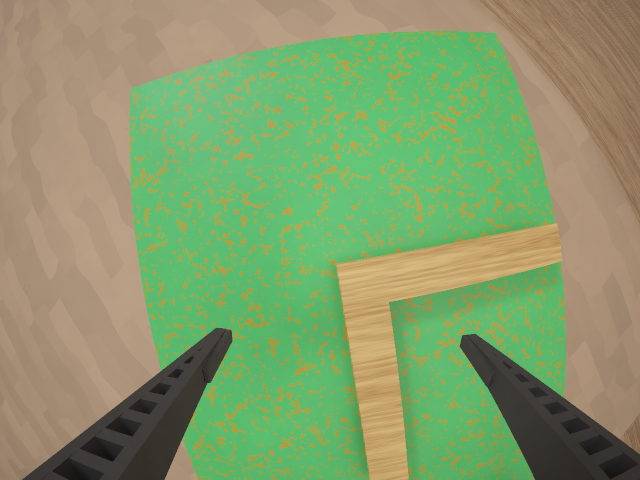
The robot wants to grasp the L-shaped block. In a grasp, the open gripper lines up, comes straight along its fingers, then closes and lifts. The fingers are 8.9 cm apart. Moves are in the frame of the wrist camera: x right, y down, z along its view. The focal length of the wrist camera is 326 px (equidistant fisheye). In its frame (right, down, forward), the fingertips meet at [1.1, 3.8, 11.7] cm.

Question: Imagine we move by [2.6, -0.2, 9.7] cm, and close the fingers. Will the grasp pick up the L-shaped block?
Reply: Yes.

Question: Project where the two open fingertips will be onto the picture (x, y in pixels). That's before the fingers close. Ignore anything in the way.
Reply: [308, 291] and [437, 294]

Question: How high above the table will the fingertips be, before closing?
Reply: 0.6 cm
